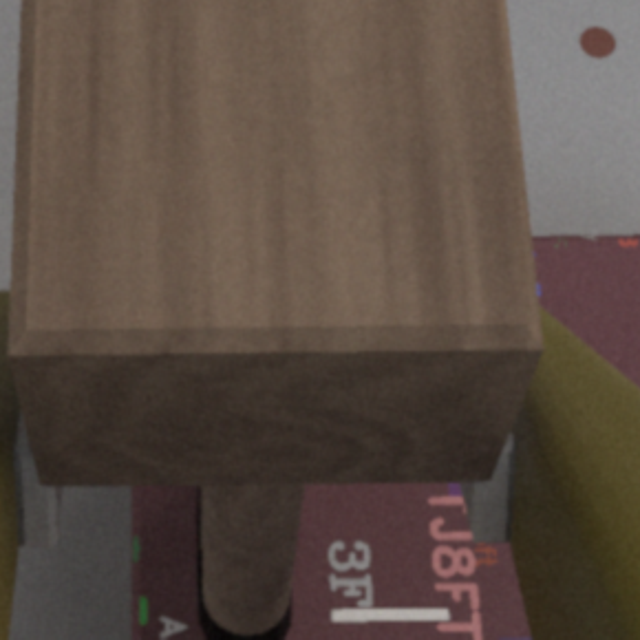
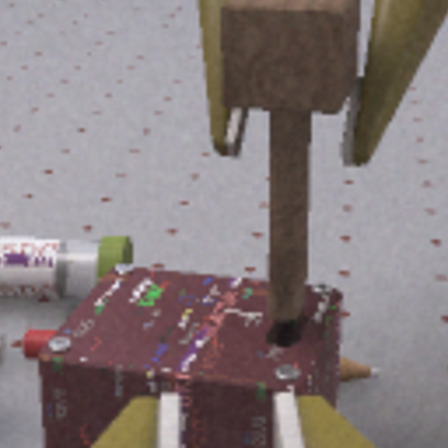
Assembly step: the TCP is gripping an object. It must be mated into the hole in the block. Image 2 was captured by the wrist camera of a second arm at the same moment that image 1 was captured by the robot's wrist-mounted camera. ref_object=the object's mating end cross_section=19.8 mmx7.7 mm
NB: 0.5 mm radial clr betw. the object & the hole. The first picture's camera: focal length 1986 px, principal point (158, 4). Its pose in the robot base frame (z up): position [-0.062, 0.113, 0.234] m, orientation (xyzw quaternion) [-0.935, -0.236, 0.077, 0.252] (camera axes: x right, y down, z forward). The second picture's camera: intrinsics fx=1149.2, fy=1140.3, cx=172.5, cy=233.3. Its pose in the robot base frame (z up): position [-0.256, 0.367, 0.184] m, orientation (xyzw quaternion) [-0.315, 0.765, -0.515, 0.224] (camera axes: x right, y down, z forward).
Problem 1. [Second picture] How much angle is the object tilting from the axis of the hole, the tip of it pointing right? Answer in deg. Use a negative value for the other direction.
0

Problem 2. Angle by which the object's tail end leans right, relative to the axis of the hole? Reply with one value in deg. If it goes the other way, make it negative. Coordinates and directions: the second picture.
0

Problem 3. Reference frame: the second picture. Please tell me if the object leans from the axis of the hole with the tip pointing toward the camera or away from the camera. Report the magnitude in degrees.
0°
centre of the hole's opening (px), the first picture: (243, 544)
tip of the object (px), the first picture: (244, 522)
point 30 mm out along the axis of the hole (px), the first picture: (247, 440)
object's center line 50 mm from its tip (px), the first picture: (256, 312)
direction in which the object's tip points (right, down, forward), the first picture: [0.02, 0.51, 0.86]
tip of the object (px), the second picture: (287, 304)
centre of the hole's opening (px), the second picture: (287, 328)
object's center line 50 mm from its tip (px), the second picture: (291, 119)
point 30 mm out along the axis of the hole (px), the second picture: (289, 222)
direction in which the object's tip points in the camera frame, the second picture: [0.02, 0.93, 0.37]
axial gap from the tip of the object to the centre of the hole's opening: 7.0 mm
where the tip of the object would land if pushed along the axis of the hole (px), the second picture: (287, 328)
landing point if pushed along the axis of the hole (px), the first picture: (243, 543)
